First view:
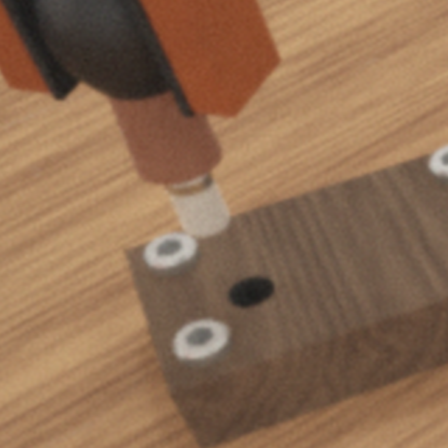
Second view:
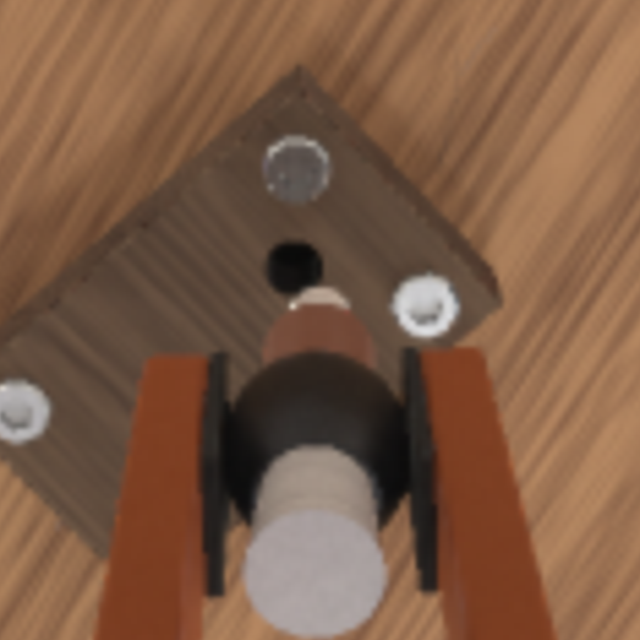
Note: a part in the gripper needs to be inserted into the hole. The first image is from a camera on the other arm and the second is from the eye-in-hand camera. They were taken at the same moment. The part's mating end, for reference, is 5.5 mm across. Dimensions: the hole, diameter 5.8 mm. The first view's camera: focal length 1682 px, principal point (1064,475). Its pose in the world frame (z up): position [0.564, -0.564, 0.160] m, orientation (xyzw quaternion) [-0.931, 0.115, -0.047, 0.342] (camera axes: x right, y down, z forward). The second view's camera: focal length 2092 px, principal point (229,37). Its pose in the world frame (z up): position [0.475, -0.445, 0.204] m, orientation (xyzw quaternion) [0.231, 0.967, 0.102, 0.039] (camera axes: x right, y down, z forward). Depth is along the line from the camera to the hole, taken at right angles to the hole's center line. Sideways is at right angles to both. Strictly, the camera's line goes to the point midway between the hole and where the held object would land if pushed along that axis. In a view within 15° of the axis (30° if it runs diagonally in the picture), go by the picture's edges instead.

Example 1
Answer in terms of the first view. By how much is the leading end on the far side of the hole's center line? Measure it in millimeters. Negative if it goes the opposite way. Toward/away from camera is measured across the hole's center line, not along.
2.3
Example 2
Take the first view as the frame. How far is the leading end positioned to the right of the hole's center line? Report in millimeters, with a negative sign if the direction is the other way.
-1.1
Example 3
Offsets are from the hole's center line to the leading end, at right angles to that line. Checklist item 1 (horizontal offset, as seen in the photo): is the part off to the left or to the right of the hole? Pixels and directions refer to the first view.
Left
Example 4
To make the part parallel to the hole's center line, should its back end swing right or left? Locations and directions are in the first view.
Left
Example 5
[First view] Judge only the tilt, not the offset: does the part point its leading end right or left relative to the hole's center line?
Left
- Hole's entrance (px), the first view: (251,291)
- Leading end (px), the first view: (207,222)
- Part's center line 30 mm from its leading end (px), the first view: (113,10)
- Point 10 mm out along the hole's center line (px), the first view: (222,232)
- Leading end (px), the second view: (319,313)
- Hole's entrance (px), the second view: (293,268)
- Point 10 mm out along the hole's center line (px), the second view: (294,303)
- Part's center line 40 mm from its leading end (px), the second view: (315,513)
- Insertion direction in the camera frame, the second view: [0.03, -0.22, 0.98]
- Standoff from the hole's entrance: 10.3 mm
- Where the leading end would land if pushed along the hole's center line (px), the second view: (318,277)
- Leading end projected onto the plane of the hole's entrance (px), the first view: (237,284)
